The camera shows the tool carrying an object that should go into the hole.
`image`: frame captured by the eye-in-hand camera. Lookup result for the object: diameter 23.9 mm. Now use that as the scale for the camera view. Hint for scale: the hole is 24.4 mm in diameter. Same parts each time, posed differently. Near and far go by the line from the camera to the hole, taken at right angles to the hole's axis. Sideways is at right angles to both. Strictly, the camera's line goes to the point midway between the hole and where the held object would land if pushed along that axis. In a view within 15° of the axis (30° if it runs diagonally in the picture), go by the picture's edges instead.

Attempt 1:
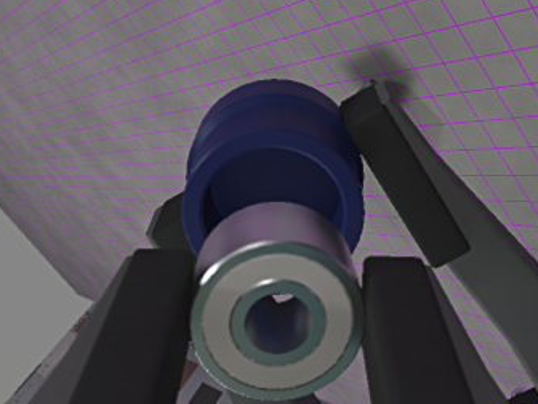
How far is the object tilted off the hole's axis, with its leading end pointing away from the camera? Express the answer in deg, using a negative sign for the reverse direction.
2
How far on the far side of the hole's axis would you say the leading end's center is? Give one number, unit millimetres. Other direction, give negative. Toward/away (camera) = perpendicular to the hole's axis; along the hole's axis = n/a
2

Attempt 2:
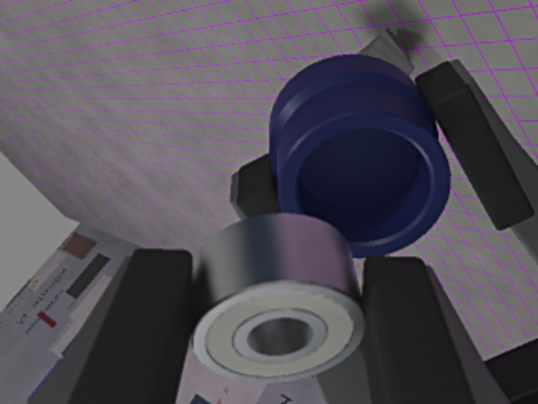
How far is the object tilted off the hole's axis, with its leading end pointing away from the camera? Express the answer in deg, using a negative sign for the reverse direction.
-13
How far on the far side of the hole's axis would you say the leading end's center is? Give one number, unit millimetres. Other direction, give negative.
-2

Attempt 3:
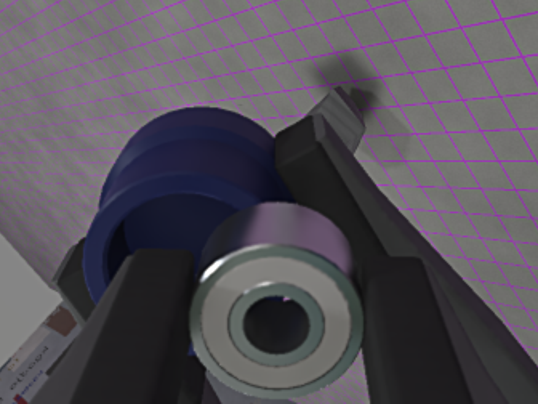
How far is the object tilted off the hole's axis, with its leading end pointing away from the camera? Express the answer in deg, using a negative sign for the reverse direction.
1

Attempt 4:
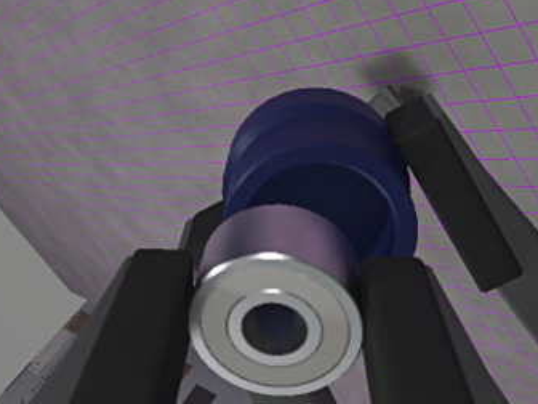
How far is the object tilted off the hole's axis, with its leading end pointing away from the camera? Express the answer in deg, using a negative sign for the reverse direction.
-6
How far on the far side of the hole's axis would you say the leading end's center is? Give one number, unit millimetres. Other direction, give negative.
2

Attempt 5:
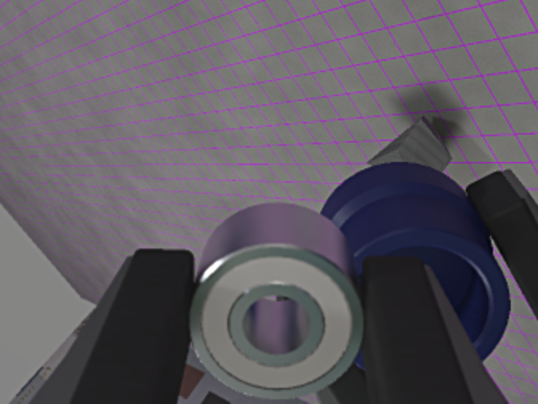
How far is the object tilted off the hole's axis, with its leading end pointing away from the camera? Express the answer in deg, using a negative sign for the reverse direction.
0
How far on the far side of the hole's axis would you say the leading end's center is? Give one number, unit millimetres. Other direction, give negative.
-19

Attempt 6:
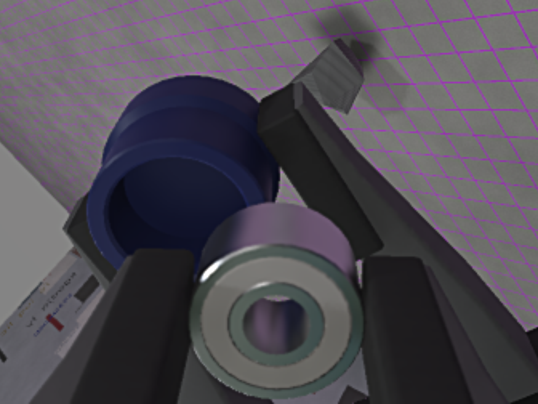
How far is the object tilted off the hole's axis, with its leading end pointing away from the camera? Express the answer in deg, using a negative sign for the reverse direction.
7
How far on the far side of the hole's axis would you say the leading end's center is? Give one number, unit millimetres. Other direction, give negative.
-3

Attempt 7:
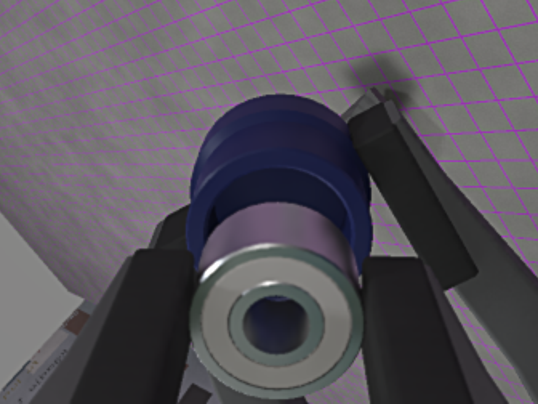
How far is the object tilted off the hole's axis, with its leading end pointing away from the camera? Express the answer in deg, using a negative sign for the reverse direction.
0
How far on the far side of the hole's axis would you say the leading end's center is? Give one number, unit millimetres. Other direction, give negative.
0

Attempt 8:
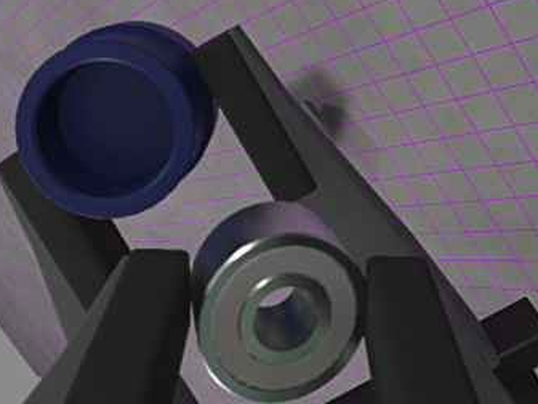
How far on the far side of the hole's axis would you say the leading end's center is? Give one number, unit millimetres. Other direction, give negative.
4
